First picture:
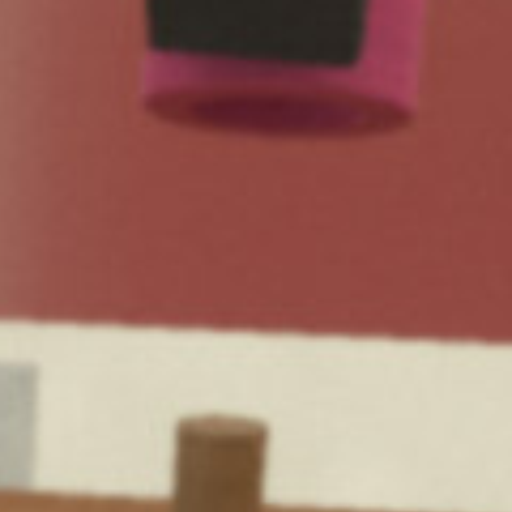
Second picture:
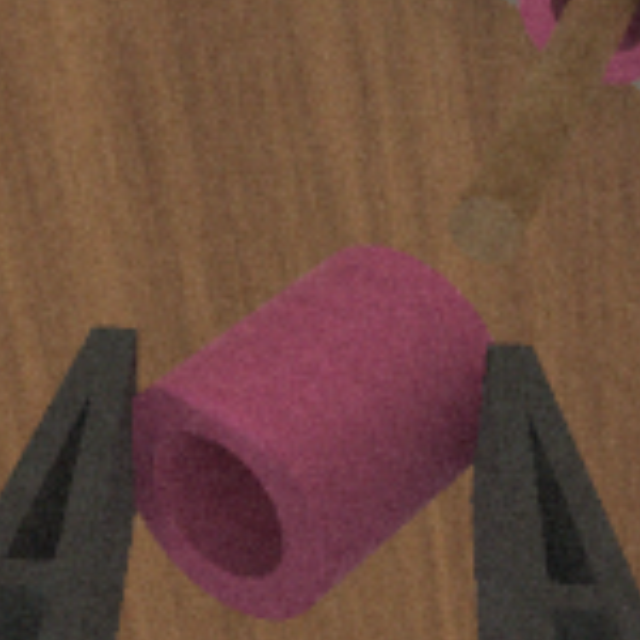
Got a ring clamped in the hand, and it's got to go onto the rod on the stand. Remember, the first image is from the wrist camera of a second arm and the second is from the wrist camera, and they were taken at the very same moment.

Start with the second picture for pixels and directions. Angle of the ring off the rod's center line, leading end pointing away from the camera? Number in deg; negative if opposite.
-9
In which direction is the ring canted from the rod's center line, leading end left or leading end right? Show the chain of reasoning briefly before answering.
Leading end at (407, 355)
20 mm back along its center line: (223, 501)
If it were straight, that would be at (312, 528)
The difference has a component of 91.7 px left
At about 15.48 px/mm, that's 91.7 / 15.48 = 5.9 mm
Its rear end leans asin(5.9 / 20) = 17° that way, so its leading end points right
=> right
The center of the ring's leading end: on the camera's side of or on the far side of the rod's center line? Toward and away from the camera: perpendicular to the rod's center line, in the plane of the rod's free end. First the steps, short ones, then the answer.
The second picture: leading end at (407, 355), rod at (485, 229)
The first picture: leading end at (275, 113), rod at (222, 425)
Let g be the gap along the axis, d the offset away from the second picture's camera, and s the offset to the right in the second picture
s ≈ -0.7 mm
In the second picture it looks 10.5 mm out along the axis: 0.57 g + 0.82 d = 10.5
In the first picture it looks 20.9 mm out along the axis: 0.97 g + 0.11 d - 0.19 s = 20.9
Solving: g = 21.7 mm, d = -2.3 mm
=> camera's side
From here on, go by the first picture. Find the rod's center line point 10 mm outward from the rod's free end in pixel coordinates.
(232, 281)
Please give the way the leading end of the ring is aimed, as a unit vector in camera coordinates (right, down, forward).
[-0.09, 1.00, -0.01]
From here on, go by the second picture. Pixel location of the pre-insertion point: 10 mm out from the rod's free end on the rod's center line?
(451, 295)
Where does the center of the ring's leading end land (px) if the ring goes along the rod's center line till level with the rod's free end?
(487, 207)
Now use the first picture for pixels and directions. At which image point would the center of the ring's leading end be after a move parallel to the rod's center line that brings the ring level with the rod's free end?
(253, 427)
